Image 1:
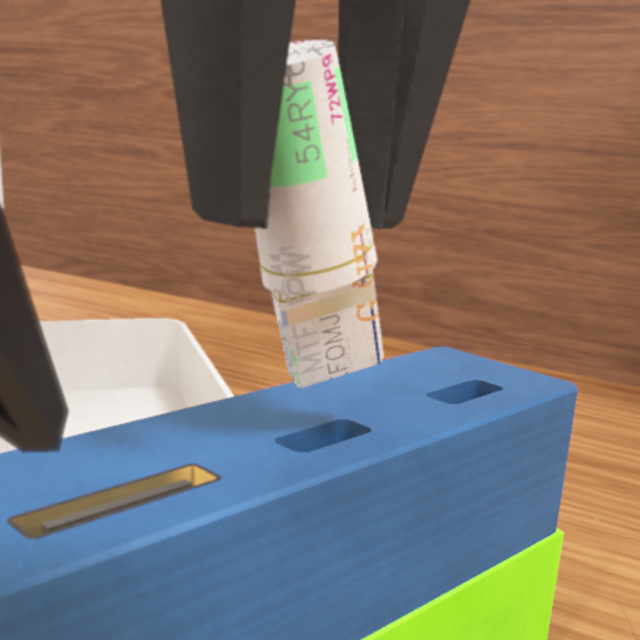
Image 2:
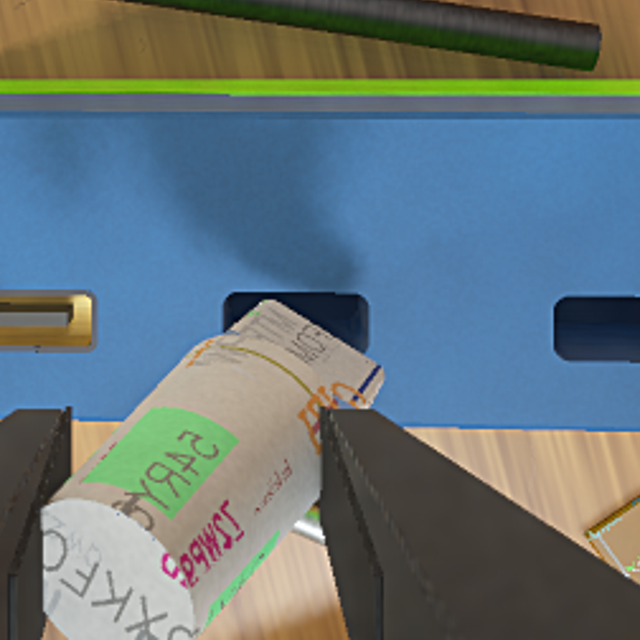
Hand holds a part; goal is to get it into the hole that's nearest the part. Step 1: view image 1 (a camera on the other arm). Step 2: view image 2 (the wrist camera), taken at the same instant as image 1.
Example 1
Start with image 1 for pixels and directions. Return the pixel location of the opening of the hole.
[324, 435]

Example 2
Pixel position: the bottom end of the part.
[336, 367]

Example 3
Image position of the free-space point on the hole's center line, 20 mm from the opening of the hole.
[328, 340]

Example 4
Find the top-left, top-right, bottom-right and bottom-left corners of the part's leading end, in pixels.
[289, 372], [371, 347], [383, 362], [299, 388]

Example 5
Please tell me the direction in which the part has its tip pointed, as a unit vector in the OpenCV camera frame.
[0.14, 0.80, 0.58]

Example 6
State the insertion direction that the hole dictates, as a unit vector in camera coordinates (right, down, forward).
[-0.05, 0.94, 0.34]

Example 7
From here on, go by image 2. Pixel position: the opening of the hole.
[295, 324]

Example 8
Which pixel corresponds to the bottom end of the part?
[316, 352]

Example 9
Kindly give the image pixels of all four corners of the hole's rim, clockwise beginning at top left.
[222, 291], [369, 293], [369, 358], [222, 355]

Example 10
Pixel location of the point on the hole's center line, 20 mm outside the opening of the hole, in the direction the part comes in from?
[299, 365]

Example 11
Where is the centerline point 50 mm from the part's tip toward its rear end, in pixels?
[157, 528]

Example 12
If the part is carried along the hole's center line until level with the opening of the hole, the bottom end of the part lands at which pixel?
[312, 325]

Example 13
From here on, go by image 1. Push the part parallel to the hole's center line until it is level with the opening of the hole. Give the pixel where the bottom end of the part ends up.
[332, 432]

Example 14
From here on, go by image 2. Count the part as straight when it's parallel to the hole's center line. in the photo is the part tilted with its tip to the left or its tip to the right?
right

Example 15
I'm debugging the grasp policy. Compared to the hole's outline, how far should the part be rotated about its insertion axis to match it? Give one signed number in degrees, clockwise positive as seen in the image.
-26.4°

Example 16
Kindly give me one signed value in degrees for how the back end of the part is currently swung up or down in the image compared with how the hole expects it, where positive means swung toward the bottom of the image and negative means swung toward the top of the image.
+3.9°

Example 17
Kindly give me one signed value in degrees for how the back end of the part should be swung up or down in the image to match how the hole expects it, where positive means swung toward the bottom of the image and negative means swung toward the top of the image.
-3.9°

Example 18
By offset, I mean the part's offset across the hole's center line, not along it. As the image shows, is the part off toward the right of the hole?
Yes

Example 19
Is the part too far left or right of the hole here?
right

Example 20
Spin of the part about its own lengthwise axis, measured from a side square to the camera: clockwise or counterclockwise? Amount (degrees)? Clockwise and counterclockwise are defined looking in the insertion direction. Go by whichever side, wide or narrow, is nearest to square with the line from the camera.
Counterclockwise, 13.5 degrees

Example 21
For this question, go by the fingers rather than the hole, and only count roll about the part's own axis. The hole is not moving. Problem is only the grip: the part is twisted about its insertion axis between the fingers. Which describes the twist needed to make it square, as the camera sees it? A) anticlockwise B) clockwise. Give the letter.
A

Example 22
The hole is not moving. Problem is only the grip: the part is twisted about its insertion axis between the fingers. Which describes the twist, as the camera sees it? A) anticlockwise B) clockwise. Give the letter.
B
